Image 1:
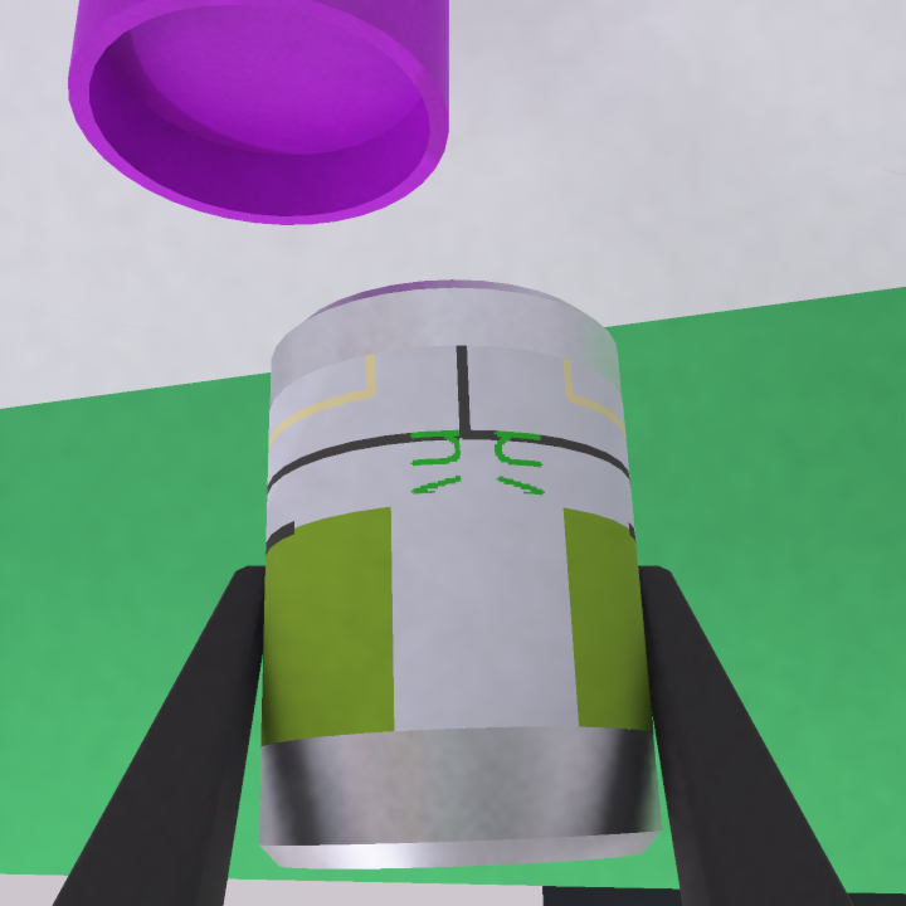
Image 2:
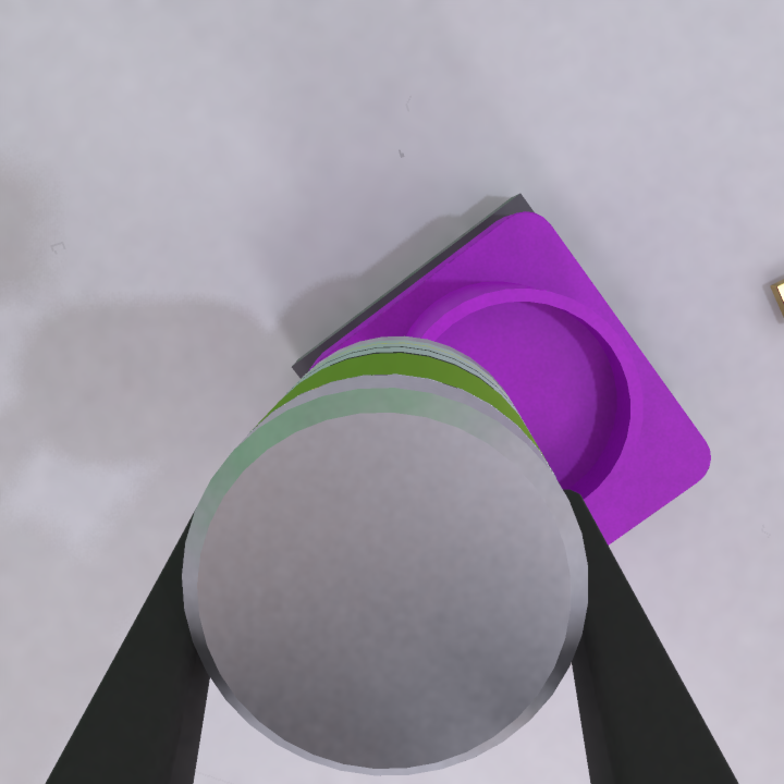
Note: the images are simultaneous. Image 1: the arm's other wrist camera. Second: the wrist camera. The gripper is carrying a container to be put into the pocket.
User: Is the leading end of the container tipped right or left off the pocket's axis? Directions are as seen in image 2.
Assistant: right

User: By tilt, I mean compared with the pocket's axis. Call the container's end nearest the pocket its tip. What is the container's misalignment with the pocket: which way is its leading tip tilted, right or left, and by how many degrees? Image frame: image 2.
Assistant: Right, 2 degrees

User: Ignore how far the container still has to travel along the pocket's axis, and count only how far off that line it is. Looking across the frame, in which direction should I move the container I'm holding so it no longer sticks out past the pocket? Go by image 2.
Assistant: To the right.

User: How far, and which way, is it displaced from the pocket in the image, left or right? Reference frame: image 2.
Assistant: 23 mm left

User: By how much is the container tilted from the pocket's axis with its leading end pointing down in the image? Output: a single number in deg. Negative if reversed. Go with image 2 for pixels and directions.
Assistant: 0

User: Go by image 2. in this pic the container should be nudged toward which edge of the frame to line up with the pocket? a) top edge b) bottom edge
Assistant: a
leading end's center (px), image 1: [444, 354]
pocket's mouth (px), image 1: [263, 126]
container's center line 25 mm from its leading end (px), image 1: [451, 564]
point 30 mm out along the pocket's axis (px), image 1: [248, 338]
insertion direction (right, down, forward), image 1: [0.00, -0.95, 0.32]
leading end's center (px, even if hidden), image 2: [398, 462]
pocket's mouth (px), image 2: [519, 413]
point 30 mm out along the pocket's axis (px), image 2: [545, 446]
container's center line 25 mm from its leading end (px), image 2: [393, 507]
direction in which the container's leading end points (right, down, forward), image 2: [0.03, -0.16, 0.99]
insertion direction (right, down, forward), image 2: [0.00, -0.15, 0.99]
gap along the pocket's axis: 33 mm
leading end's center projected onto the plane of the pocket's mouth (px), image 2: [397, 422]
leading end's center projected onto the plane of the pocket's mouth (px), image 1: [445, 117]
